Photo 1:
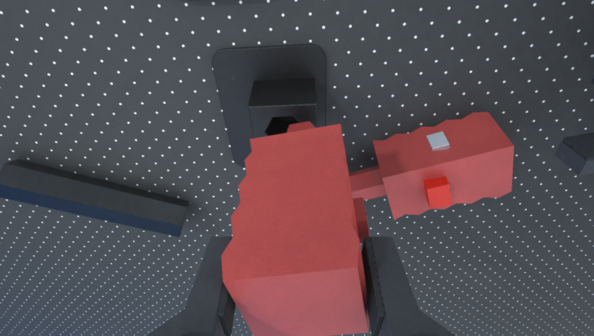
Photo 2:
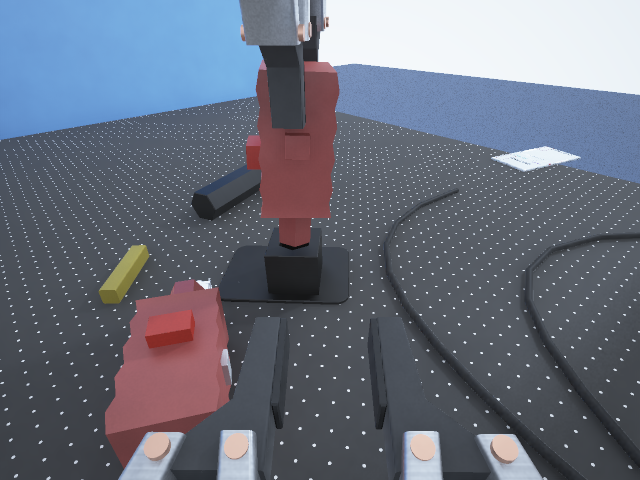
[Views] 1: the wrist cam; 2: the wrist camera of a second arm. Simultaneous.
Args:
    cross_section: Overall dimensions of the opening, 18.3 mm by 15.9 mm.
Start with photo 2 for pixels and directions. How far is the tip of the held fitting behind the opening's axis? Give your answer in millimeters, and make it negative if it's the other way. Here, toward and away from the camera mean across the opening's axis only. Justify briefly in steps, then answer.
Photo 2: leading end at (294, 238), opening at (294, 240)
Photo 1: leading end at (303, 137), opening at (284, 131)
Let g be the gap along the axis, d the offset away from photo 2's camera, and s the offset to the right in photo 2
s ≈ 0.2 mm
In photo 2 it looks 1.5 mm out along the axis: 0.85 g + 0.52 d = 1.5
In photo 1 it looks 8.5 mm across the axis (right is positive): -0.96 d - 0.29 s = 8.5
Solving: g = 7.2 mm, d = -8.9 mm
Answer: -8.9
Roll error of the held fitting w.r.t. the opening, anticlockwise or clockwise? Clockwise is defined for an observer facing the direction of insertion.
Anticlockwise
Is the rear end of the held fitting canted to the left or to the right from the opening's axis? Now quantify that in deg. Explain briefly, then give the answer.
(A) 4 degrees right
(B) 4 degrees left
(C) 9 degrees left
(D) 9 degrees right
Leading end at (294, 238)
50 mm back along its center line: (295, 143)
If it were straight, that would be at (288, 143)
The difference has a component of 7.7 px to the right
At about 2.22 px/mm, that's 7.7 / 2.22 = 3.5 mm
Its rear end leans asin(3.5 / 50) = 4° that way, so its leading end points to the left
Answer: A
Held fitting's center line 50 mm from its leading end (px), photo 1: (301, 217)
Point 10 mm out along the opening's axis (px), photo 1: (283, 144)
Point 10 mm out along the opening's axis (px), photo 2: (293, 225)
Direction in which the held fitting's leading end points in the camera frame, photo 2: [-0.05, 0.85, 0.52]
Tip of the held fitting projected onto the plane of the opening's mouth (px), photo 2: (295, 249)
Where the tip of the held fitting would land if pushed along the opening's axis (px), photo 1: (303, 128)
